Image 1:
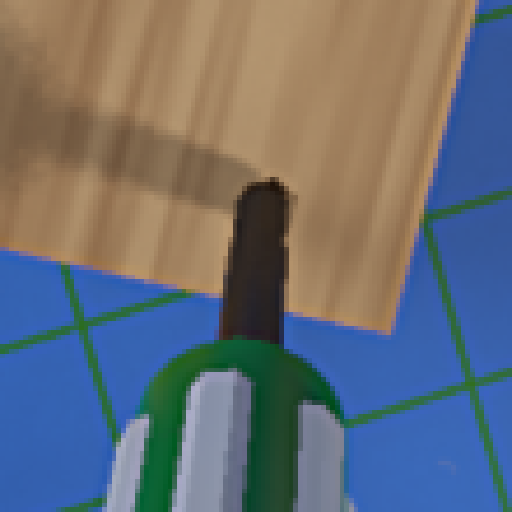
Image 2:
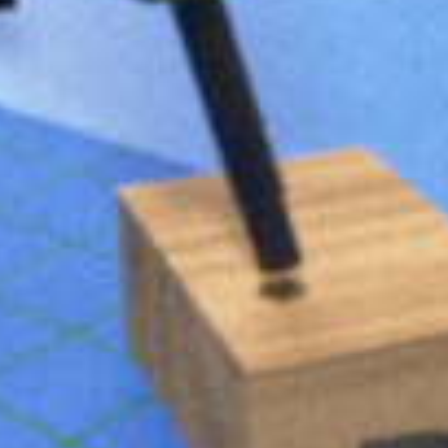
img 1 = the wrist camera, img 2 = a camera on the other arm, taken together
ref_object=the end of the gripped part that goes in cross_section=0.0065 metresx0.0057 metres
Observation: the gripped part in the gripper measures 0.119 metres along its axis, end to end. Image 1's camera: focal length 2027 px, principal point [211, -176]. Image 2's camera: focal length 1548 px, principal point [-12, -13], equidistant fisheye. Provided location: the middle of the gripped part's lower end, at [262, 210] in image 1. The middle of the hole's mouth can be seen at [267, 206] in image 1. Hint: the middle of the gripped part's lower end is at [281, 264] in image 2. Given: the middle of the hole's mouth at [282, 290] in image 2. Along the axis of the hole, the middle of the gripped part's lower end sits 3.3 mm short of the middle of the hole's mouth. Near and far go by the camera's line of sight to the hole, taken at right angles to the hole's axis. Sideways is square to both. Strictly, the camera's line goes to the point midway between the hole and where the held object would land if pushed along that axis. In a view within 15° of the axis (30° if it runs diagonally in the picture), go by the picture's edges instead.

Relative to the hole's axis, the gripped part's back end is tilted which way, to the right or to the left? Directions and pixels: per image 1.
Left
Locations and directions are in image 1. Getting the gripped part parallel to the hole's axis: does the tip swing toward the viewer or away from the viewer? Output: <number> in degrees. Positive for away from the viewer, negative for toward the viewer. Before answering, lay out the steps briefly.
Tip at [262, 210]
30 mm back along its center line: [248, 357]
If it were straight, that would be at [297, 294]
The difference has a component of 41.4 px away from the viewer
At about 10.13 px/mm, that's 41.4 / 10.13 = 4.1 mm
Its back end leans asin(4.1 / 30) = 8° that way, so its tip points toward the viewer
=> 8
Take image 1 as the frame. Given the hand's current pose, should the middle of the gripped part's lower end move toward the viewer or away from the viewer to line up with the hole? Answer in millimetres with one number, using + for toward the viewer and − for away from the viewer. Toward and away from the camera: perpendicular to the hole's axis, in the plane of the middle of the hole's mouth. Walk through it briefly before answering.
Image 1: tip at [262, 210], hole at [267, 206]
Image 2: tip at [281, 264], hole at [282, 290]
Let g be the gap along the axis, d the offset away from image 1's camera, and s the offset to the right in image 1
s ≈ -0.7 mm
In image 1 it looks 0.1 mm out along the axis: 0.28 g + 0.96 d = 0.1
In image 2 it looks 3.4 mm out along the axis: 0.88 g - 0.41 d - 0.25 s = 3.4
Solving: g = 3.3 mm, d = -0.8 mm
=> -0.8
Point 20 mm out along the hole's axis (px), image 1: [290, 258]
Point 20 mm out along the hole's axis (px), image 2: [281, 147]
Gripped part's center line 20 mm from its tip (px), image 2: [237, 126]
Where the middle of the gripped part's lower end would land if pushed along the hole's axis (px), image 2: [281, 286]
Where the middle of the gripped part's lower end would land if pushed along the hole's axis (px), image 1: [259, 202]
